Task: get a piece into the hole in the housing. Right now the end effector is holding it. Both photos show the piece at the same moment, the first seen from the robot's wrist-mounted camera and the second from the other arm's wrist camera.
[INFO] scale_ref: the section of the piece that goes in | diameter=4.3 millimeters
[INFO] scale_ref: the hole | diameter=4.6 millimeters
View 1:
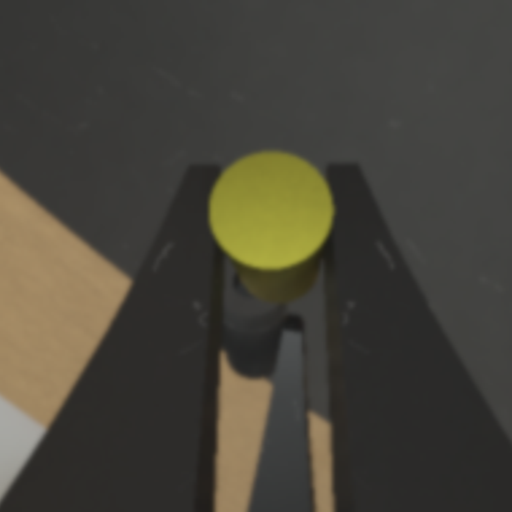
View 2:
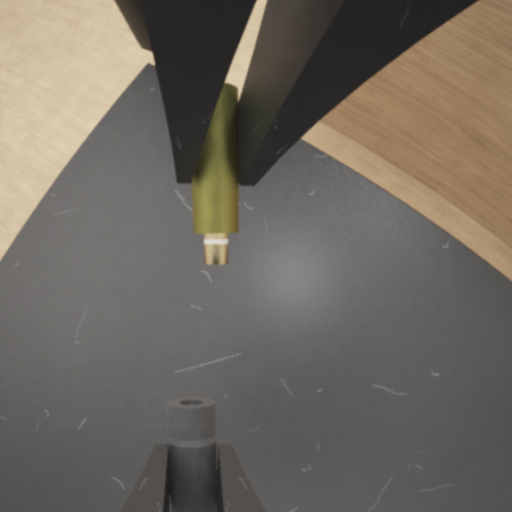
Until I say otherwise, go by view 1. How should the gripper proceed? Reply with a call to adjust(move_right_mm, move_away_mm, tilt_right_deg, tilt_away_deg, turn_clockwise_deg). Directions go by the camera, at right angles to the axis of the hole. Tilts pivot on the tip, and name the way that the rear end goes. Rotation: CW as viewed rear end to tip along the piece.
adjust(-3.5, 8.4, 2, 11, 0)
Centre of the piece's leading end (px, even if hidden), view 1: (280, 272)
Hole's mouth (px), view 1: (250, 281)
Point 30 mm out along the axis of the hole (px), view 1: (244, 189)
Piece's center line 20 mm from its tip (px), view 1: (275, 237)
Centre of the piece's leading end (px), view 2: (216, 263)
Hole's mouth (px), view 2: (191, 402)
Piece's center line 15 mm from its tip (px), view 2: (215, 179)
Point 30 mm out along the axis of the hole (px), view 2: (187, 250)
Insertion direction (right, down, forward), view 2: [0.03, 1.00, -0.07]
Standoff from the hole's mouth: 26.6 mm
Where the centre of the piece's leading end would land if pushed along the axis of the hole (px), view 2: (220, 410)
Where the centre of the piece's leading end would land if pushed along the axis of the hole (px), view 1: (279, 340)
